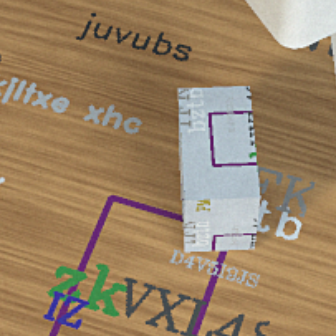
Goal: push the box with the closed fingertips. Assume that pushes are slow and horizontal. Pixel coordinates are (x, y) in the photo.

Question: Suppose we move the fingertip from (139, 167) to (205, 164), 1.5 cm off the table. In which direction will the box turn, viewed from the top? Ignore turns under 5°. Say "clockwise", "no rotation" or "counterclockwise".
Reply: clockwise
